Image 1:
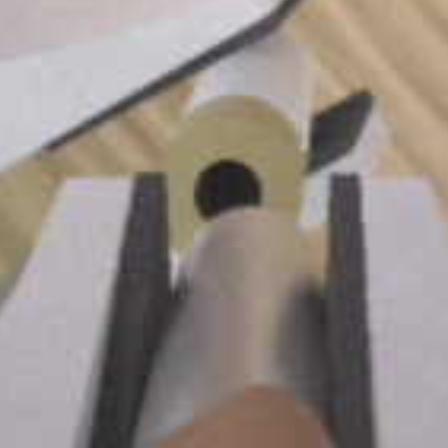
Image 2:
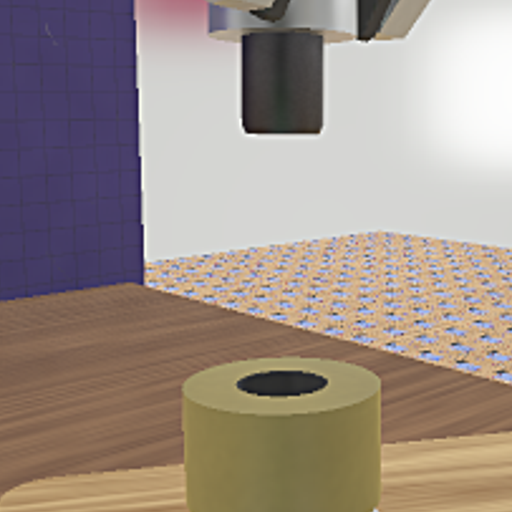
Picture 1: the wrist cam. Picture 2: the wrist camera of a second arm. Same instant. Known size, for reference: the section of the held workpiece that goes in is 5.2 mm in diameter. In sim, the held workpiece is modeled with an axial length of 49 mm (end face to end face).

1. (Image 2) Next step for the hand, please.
Shift the held workpiece 0.37 cm closer to the camera. Then slide it straight in.
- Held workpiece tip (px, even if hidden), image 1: [254, 246]
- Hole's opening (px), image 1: [227, 194]
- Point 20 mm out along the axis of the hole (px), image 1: [197, 304]
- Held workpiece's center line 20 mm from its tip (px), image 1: [239, 401]
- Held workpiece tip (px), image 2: [282, 134]
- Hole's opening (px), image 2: [282, 383]
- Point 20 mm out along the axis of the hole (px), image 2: [276, 52]
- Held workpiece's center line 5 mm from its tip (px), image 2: [282, 54]
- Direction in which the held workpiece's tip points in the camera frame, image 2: [-0.01, 1.00, 0.09]
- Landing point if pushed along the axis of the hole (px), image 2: [286, 366]
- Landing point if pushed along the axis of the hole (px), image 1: [268, 172]

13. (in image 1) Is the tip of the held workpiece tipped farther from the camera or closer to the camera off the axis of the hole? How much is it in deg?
0°
